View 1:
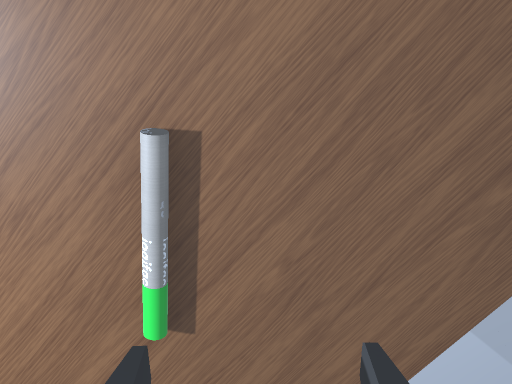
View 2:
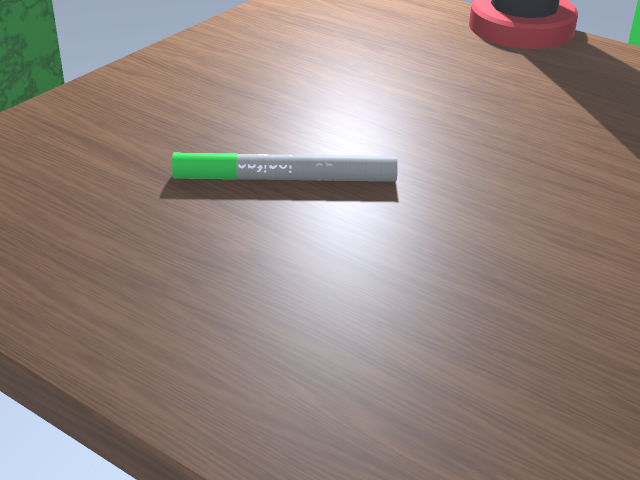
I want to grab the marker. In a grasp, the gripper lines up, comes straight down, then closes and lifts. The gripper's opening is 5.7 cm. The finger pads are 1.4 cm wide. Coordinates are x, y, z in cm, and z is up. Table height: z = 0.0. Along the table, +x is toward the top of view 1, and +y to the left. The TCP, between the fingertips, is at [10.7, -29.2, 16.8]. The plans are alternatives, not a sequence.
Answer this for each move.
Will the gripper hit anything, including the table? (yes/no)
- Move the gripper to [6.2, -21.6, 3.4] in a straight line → no
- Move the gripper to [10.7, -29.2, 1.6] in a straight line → no
